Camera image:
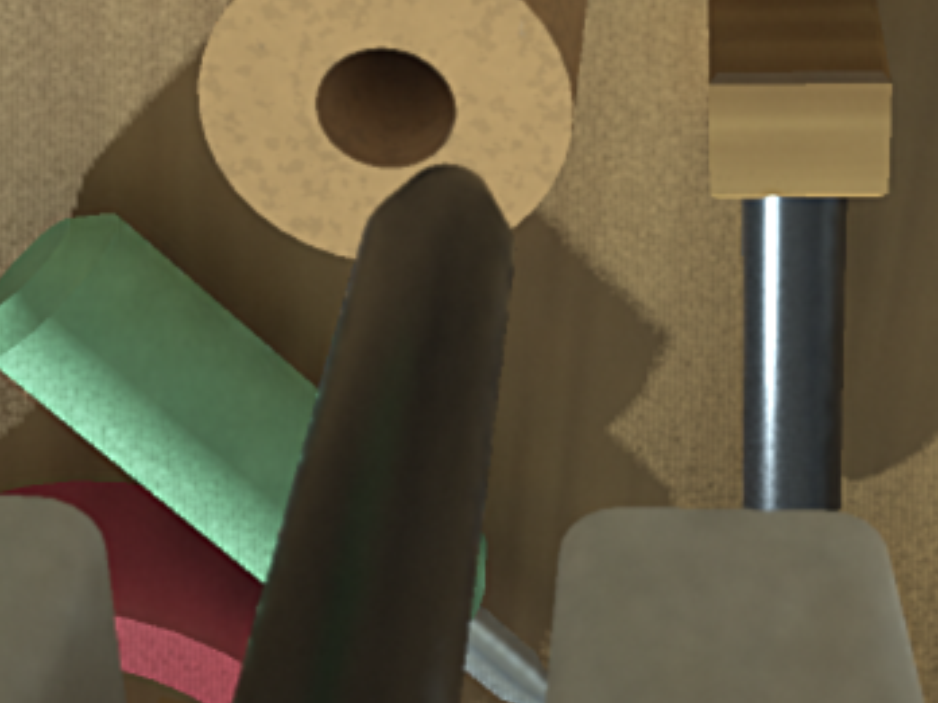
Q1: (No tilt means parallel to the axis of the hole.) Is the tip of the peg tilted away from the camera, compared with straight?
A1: Yes

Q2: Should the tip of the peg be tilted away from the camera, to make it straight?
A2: No

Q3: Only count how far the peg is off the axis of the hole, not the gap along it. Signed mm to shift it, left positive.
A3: 3.8 mm

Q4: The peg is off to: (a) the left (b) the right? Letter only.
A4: b

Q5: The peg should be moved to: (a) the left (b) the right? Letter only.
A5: a
